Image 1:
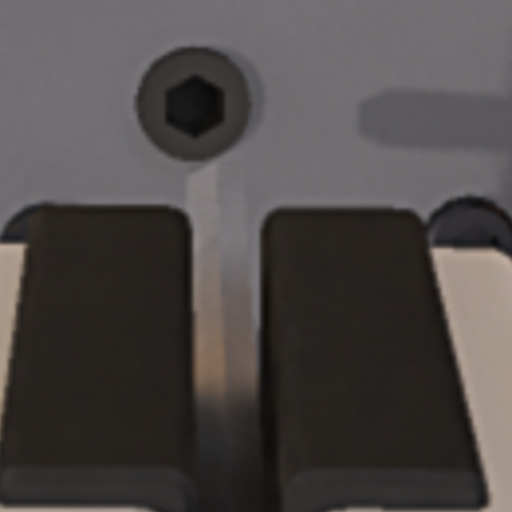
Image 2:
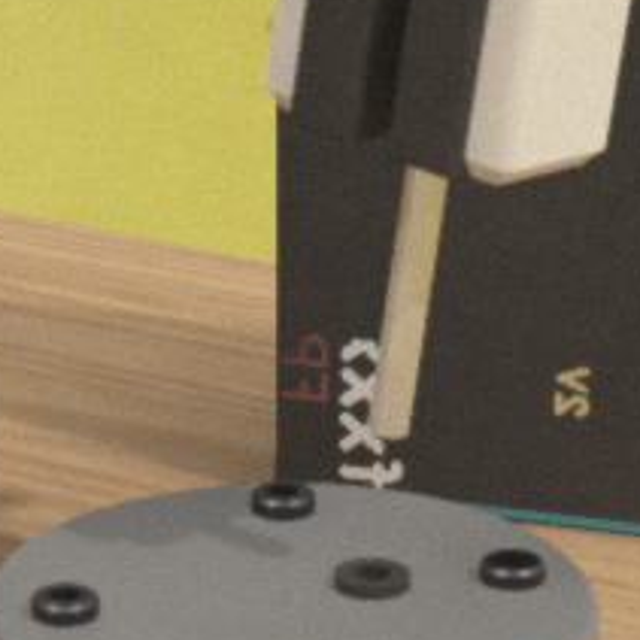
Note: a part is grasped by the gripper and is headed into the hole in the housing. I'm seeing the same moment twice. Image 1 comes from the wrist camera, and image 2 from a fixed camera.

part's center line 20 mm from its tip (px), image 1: x=220, y=324
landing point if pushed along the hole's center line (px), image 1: x=193, y=137
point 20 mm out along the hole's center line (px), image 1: x=227, y=183
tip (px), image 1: x=215, y=190
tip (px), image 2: x=387, y=433
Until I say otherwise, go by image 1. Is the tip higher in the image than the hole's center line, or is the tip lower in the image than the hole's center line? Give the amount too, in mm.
2.0 mm lower
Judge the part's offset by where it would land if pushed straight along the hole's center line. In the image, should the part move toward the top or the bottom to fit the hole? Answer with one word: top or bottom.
top
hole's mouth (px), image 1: x=194, y=106
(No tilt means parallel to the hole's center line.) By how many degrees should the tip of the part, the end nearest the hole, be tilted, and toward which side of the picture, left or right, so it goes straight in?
5° to the left
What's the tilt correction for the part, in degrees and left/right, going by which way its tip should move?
5° left
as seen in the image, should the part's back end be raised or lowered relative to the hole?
it should be raised.
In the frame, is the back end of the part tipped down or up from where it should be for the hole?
down
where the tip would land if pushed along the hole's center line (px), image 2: x=385, y=566
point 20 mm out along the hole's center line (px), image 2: x=374, y=376
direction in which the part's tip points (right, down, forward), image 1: [0.00, -0.23, 0.97]
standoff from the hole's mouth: 13.6 mm
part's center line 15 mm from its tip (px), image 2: x=410, y=283
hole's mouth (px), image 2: x=371, y=572
